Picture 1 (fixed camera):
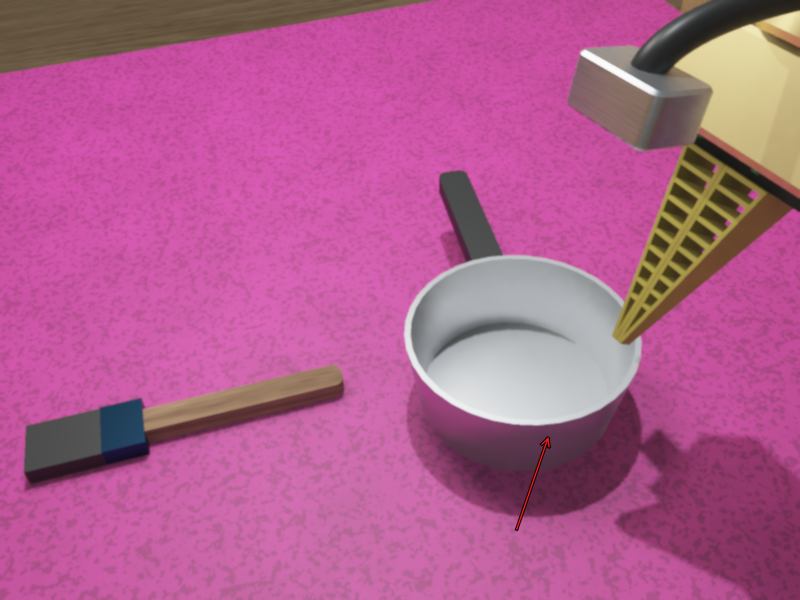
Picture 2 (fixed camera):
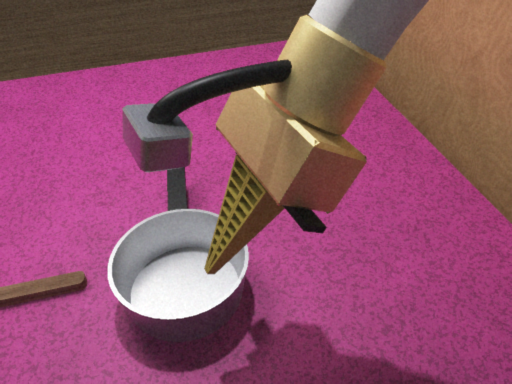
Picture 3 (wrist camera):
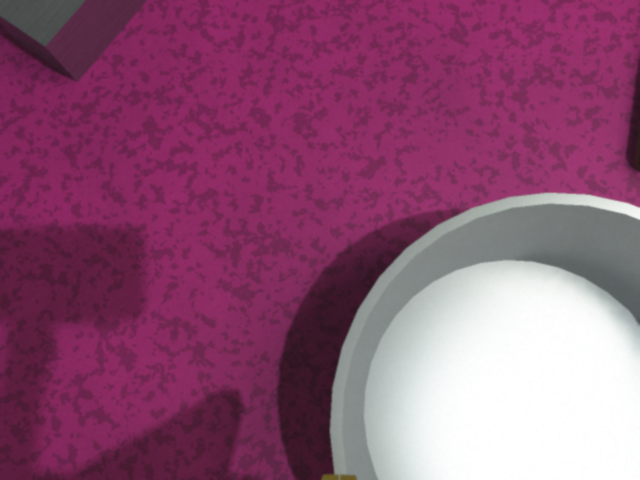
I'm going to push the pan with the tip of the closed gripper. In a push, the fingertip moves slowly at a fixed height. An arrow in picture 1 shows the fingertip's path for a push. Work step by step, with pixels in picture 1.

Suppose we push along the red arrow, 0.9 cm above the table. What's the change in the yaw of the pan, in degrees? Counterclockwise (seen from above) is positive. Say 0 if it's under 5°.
Center of mass: (513, 361)
Path: (516, 529) to (547, 438)
Looking along the push, its line passes 3.5 cm right of the center of mass.
Pushing on the right turns it counterclockwise.
Answer: 30
